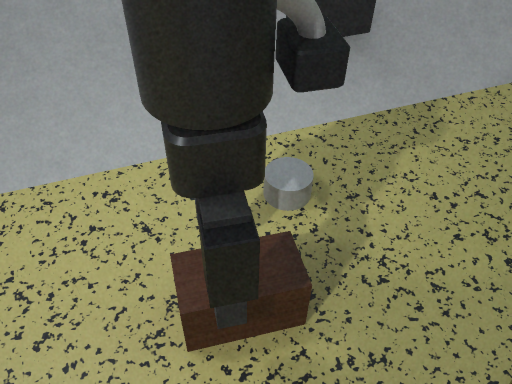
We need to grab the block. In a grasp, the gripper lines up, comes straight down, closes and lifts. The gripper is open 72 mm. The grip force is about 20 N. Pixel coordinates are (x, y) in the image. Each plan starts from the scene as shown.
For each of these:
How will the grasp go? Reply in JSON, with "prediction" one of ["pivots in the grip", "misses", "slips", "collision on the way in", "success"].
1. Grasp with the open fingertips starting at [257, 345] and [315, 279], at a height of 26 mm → {"prediction": "slips"}
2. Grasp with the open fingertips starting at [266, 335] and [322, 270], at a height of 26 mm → {"prediction": "slips"}
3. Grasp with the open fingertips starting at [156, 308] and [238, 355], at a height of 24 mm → {"prediction": "slips"}
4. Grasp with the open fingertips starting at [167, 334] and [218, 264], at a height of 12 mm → {"prediction": "slips"}
